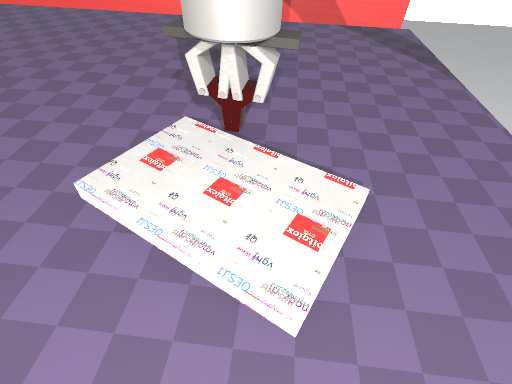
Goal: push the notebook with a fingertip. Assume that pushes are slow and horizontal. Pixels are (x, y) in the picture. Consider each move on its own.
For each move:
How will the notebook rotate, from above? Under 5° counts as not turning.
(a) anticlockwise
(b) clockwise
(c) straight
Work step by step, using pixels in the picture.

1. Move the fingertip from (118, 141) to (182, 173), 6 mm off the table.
Center of mass: (223, 193)
The line of the push goes through the center of mass.
That leaves almost no lever to turn it.
Answer: c

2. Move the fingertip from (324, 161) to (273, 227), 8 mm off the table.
Center of mass: (223, 193)
Looking along the push, its line passes 39 mm left of the center of mass.
Pushing on the left turns it clockwise.
Answer: b

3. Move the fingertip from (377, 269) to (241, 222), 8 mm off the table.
Center of mass: (223, 193)
Looking along the push, its line passes 18 mm left of the center of mass.
Pushing on the left turns it clockwise.
Answer: b

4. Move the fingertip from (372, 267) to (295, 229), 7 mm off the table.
Center of mass: (223, 193)
The line of the push goes through the center of mass.
That leaves almost no lever to turn it.
Answer: c

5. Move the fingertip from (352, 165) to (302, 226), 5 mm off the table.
Center of mass: (223, 193)
Looking along the push, its line passes 51 mm left of the center of mass.
Pushing on the left turns it clockwise.
Answer: b

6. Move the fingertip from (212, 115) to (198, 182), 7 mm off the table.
Center of mass: (223, 193)
Looking along the push, its line passes 17 mm right of the center of mass.
Pushing on the right turns it counterclockwise.
Answer: a
